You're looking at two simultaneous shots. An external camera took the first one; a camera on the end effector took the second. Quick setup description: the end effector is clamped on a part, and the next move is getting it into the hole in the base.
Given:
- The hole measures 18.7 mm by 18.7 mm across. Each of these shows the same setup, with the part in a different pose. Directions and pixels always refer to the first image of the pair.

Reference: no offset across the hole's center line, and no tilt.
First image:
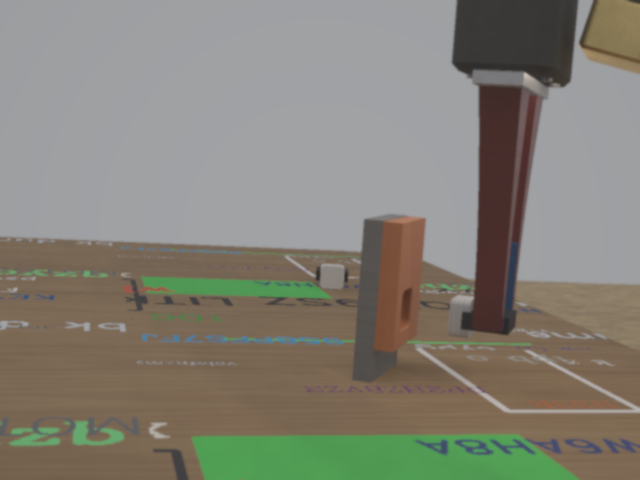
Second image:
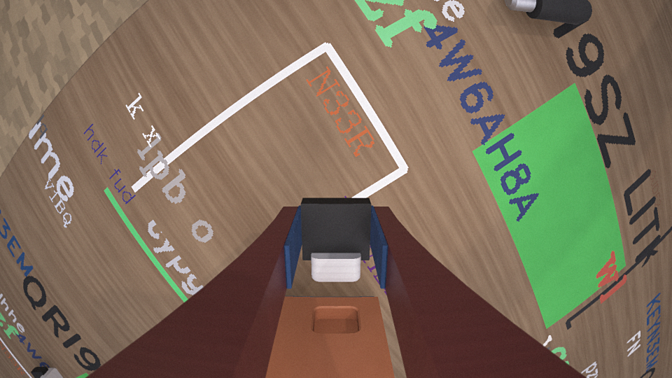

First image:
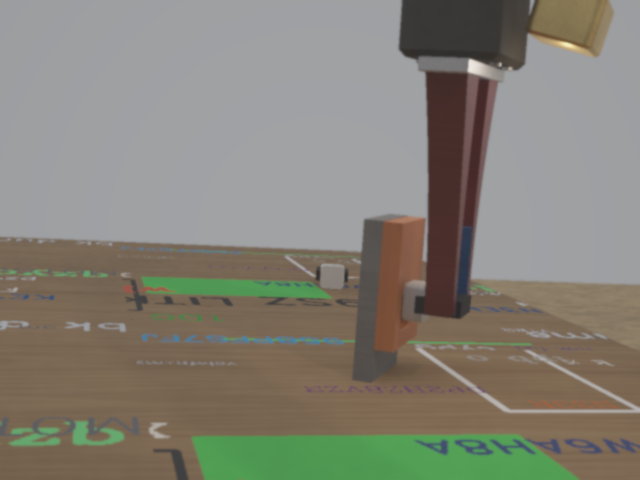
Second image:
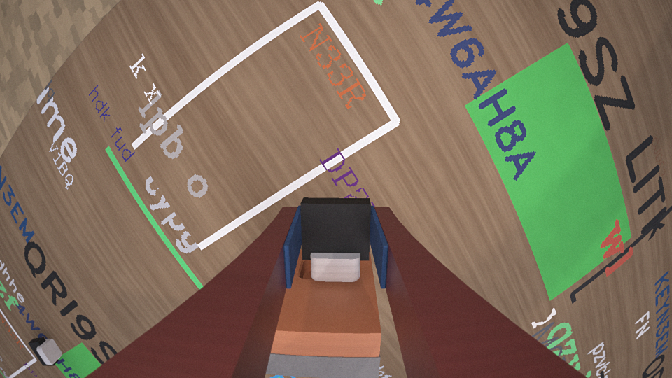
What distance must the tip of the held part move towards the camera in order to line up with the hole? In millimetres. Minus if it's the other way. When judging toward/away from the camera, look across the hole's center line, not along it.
-6
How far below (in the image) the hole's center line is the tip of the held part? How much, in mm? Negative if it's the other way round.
-5
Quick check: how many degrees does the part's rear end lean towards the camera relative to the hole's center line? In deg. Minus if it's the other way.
0
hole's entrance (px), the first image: [406, 309]
